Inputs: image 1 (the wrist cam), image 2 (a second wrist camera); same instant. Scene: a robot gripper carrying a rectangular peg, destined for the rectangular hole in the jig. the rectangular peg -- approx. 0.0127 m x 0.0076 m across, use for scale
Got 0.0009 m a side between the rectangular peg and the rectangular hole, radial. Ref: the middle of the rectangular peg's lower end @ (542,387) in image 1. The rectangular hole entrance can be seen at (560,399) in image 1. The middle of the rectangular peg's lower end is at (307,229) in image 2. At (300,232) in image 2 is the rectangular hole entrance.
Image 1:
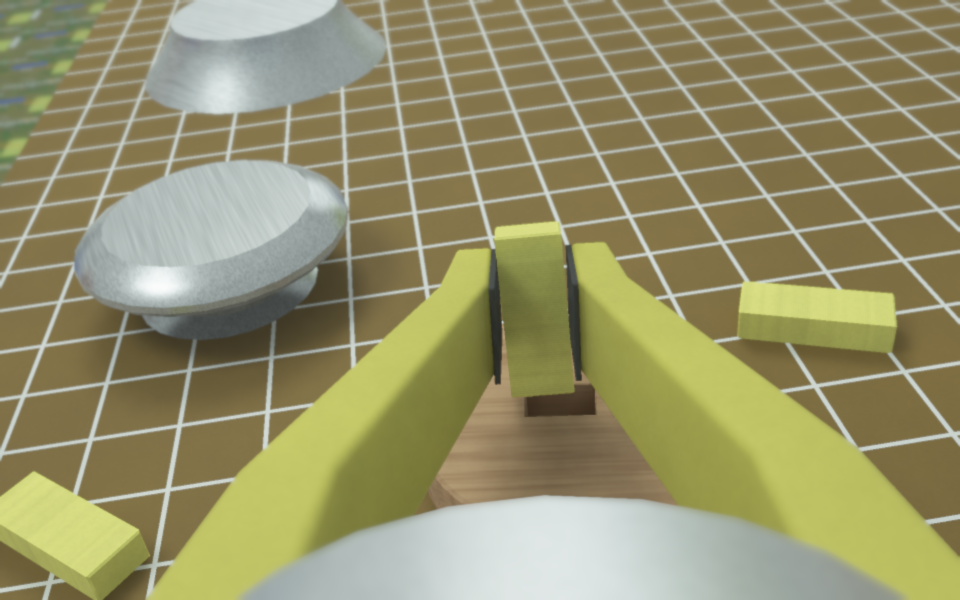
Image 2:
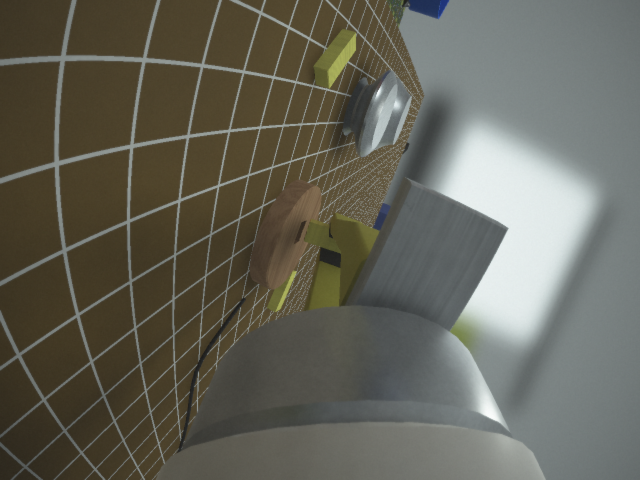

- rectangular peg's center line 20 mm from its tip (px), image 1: (534,297)
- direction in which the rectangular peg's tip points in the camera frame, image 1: [0.11, 0.93, 0.35]
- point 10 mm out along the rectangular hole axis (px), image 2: (314,239)
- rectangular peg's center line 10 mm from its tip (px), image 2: (322,234)
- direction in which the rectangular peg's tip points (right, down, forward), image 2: [-0.95, -0.32, -0.05]
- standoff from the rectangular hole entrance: 3.6 mm
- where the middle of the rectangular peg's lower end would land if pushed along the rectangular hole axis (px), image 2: (301,227)
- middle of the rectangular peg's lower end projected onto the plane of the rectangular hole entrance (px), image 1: (543,400)
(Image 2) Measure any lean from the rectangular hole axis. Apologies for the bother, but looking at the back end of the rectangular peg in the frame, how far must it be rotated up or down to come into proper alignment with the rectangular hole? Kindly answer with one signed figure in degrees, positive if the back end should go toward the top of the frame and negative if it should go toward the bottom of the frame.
-6°
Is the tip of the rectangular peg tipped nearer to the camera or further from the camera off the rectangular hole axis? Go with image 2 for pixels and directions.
nearer
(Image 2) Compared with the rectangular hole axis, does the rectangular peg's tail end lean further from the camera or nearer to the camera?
further
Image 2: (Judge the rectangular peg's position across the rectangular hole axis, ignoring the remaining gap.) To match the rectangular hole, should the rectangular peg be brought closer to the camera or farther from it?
Farther
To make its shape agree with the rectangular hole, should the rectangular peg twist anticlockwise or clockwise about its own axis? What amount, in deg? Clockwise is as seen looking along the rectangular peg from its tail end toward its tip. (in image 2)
clockwise, 2 deg
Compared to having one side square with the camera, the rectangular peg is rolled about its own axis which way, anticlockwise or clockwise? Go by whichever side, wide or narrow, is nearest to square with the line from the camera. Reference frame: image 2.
anticlockwise
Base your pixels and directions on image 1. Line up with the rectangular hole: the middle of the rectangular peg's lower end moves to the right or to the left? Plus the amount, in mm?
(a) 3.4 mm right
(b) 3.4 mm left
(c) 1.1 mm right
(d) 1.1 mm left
a
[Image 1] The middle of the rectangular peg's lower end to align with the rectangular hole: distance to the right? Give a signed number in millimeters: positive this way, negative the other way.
+3.4
